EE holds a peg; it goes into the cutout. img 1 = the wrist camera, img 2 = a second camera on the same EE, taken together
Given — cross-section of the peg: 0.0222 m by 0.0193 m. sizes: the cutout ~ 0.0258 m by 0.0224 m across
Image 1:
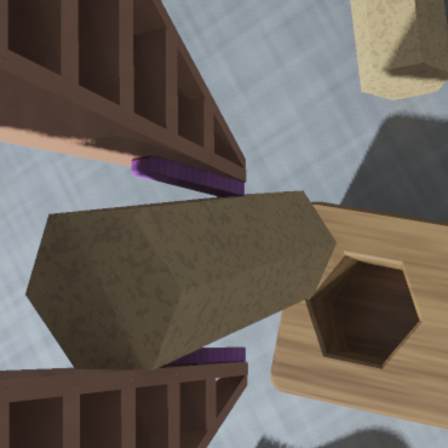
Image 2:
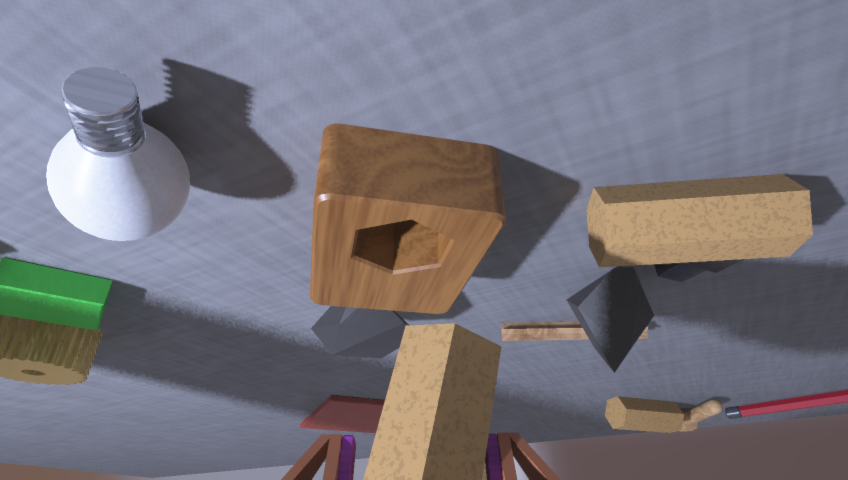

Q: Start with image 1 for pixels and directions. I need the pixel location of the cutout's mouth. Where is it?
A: [362, 309]

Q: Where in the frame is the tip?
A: [280, 245]

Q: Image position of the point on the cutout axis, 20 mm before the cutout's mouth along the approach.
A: [335, 305]

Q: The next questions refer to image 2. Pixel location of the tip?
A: [451, 347]

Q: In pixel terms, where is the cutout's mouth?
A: [401, 249]

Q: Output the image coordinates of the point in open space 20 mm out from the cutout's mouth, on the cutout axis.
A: [400, 325]

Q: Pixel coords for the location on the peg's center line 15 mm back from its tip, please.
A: [436, 419]

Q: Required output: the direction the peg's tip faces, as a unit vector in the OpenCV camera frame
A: [0.22, -0.79, 0.57]

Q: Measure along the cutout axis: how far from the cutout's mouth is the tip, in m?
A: 0.0280 m

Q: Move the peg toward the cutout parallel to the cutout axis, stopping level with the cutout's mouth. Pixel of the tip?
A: [446, 232]

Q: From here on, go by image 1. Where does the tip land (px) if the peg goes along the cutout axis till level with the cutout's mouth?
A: [327, 260]

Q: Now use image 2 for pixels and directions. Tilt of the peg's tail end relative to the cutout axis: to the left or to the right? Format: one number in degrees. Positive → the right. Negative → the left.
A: -13

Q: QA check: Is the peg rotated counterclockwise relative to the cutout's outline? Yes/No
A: Yes

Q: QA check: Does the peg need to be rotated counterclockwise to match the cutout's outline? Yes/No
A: No

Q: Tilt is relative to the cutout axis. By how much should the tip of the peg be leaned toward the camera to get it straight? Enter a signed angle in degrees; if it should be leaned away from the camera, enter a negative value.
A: 5°

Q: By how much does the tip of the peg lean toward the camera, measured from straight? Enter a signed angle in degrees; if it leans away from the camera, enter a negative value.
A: -5°

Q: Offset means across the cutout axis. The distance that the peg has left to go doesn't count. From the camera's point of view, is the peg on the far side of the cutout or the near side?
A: The near side

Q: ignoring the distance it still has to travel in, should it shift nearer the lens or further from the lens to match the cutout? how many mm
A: further from the lens, 7.8 mm

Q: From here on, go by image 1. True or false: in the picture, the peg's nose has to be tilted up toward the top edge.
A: False

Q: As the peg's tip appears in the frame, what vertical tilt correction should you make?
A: Tip tilted down
